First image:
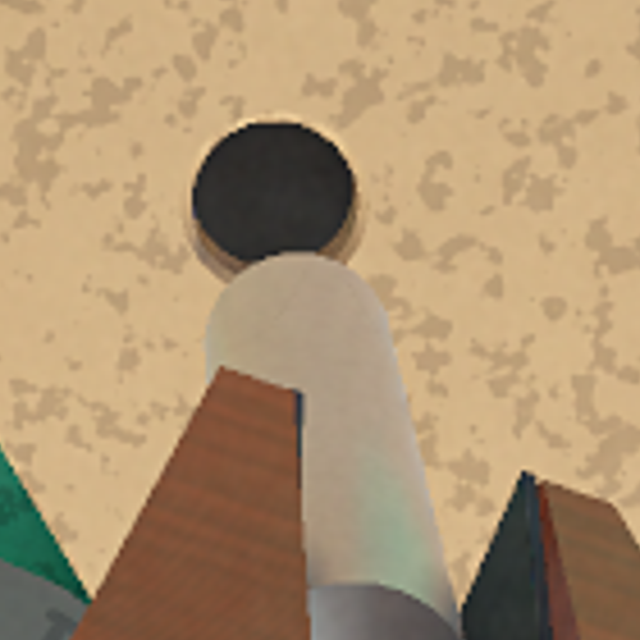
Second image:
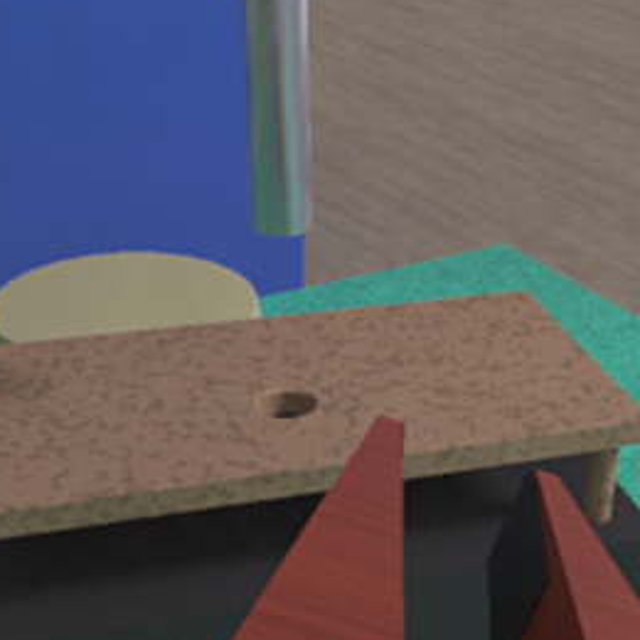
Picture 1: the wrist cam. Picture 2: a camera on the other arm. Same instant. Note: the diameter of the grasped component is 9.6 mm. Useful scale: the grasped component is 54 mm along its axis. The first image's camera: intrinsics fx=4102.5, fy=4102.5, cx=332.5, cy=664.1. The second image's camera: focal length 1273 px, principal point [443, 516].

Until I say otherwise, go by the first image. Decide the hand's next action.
It's lined up and straight, so push it straight in.
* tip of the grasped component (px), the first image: [297, 344]
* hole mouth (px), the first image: [275, 205]
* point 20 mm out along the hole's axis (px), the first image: [288, 289]
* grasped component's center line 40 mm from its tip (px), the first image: [335, 587]
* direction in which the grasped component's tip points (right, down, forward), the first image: [-0.05, -0.33, 0.94]
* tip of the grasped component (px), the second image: [280, 225]
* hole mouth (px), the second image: [285, 402]
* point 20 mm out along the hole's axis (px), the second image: [282, 293]
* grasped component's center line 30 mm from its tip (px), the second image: [274, 26]
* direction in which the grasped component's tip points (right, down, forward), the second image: [-0.04, 0.83, 0.55]
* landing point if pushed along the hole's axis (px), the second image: [285, 402]
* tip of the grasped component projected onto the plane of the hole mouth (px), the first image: [275, 205]
